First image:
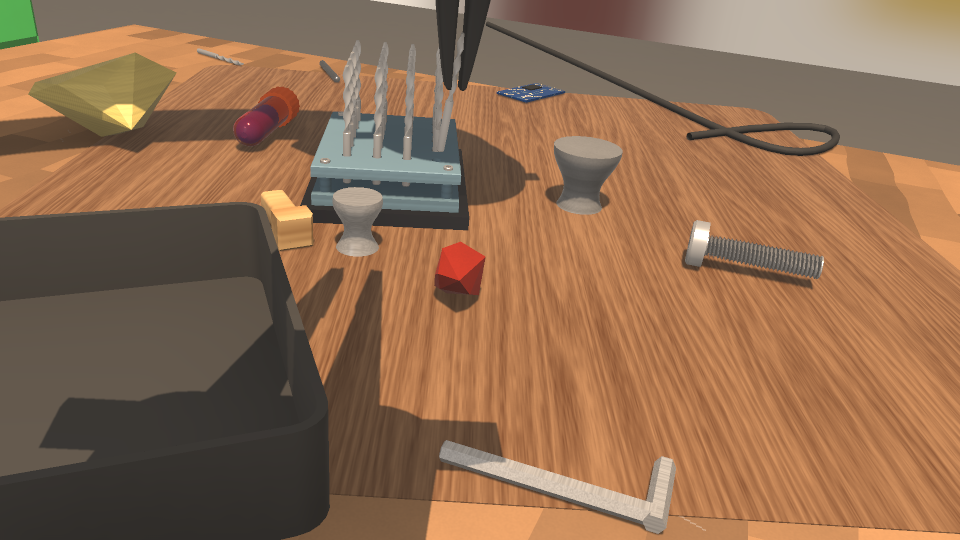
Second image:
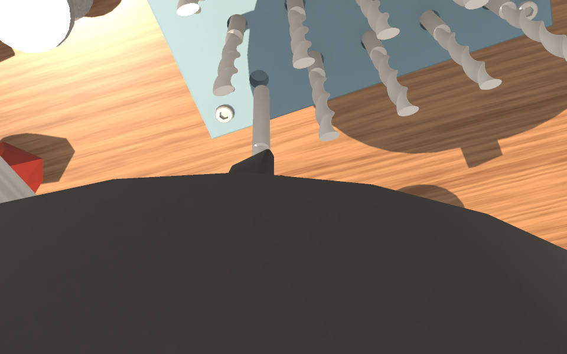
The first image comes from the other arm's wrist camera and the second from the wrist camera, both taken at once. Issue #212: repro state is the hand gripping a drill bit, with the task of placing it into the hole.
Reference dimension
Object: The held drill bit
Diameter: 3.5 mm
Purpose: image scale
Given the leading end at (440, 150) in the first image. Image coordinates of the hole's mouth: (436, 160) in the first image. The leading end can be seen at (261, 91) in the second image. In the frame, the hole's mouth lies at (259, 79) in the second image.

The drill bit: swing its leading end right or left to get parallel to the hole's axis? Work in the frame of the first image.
Right
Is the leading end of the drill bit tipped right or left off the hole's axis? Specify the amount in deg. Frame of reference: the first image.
Left, 7°
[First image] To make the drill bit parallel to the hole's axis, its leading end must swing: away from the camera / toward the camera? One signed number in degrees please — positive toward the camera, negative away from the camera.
2
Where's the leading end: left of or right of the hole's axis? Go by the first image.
Right
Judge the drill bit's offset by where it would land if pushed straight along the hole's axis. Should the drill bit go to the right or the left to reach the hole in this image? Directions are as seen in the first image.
The left
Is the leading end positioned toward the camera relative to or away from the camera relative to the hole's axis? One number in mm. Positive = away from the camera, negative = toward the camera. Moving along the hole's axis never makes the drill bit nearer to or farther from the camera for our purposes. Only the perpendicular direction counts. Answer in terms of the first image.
0
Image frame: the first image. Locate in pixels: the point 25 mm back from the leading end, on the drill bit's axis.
(450, 96)
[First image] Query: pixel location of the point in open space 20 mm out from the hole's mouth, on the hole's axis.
(439, 116)
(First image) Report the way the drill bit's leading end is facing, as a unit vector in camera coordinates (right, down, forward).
[-0.21, 0.85, 0.48]
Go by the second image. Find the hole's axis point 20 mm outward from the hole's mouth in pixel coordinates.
(256, 114)
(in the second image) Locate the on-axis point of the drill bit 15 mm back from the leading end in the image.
(261, 127)
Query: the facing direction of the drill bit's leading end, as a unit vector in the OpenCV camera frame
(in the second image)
[-0.03, -0.62, 0.79]
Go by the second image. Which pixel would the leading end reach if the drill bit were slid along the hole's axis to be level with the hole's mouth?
(261, 84)
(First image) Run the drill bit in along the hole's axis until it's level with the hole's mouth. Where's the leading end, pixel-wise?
(439, 160)
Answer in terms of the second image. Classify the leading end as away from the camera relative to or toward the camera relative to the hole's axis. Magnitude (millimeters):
Away, 1 mm
